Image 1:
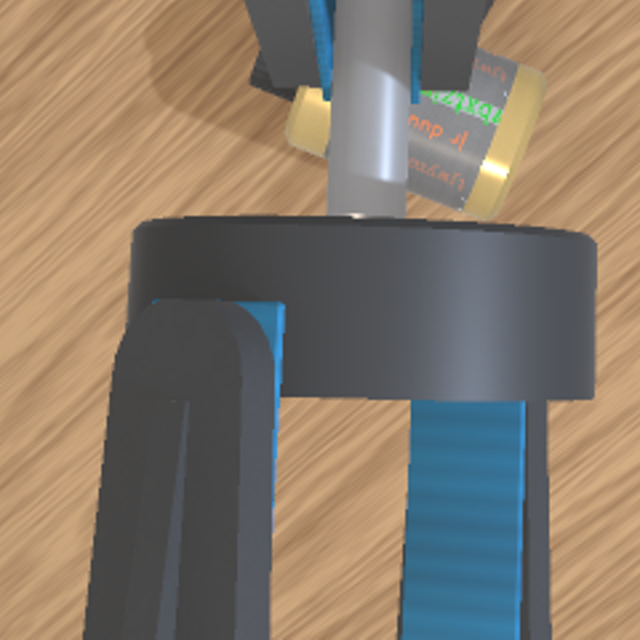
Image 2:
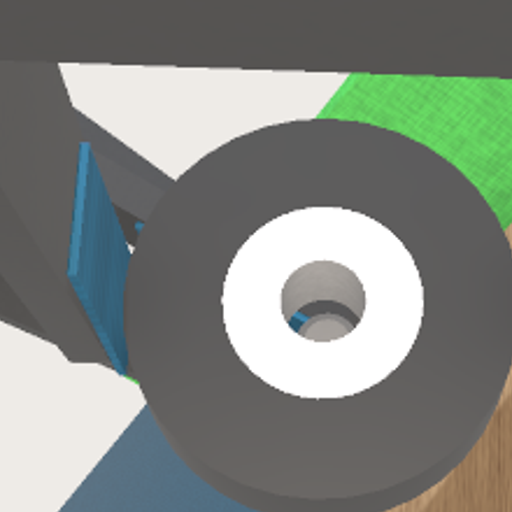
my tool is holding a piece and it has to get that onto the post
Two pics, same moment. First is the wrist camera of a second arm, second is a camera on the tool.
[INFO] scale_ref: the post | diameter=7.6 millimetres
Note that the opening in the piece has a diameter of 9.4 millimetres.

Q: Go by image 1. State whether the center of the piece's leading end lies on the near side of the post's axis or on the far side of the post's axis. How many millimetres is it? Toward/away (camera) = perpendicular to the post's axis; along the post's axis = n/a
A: near side, 0.5 mm
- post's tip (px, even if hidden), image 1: [365, 228]
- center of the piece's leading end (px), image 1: [367, 230]
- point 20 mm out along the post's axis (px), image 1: [356, 447]
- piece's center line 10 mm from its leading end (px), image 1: [362, 339]
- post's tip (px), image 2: [327, 341]
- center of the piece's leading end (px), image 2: [324, 338]
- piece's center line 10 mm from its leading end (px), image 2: [323, 313]
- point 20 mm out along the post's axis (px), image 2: [325, 290]
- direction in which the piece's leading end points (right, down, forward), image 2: [-0.05, 0.35, 0.93]
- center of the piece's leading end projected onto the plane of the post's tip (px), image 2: [324, 338]
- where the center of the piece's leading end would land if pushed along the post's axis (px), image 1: [367, 228]
